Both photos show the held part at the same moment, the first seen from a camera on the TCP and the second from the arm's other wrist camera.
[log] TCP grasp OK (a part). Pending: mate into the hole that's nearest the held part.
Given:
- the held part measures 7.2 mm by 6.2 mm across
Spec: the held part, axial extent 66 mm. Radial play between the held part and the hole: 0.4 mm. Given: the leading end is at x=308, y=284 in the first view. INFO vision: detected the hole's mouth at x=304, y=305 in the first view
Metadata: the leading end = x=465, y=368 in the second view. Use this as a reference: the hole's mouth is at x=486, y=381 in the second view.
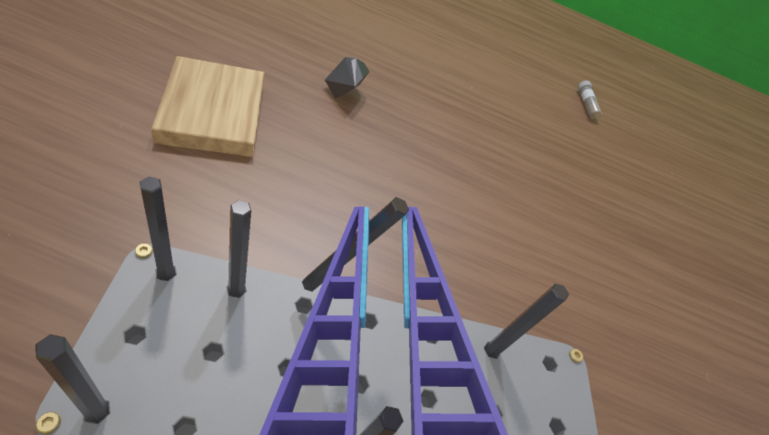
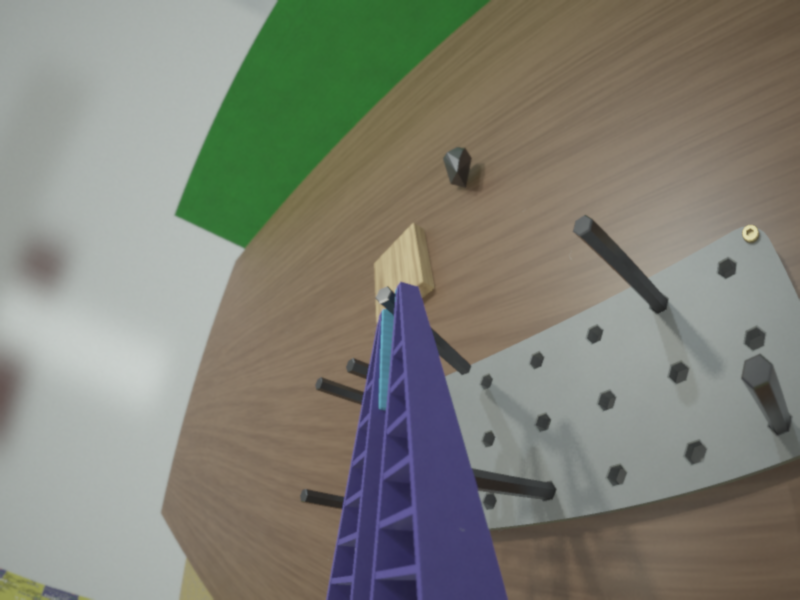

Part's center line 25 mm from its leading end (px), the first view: x=338, y=259
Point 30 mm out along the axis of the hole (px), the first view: x=314, y=270
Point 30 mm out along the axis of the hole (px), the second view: x=439, y=362
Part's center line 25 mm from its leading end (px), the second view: x=439, y=345
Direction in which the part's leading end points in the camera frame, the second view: [0.55, 0.50, 0.67]
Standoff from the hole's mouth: 13.7 mm
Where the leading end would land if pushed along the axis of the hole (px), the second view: x=484, y=377
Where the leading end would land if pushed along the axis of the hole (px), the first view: x=304, y=299

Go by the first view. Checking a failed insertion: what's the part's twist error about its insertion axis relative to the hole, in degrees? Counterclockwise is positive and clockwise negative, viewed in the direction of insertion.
6°

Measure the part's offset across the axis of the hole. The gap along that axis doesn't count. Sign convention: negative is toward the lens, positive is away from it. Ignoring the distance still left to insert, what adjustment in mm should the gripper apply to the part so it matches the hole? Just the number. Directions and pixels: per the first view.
-2.7

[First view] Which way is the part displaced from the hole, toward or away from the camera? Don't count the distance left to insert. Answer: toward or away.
away

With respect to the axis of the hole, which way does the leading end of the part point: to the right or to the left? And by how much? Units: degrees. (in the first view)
19 degrees left

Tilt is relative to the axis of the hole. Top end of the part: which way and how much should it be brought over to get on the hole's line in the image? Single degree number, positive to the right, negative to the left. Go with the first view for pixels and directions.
-19°
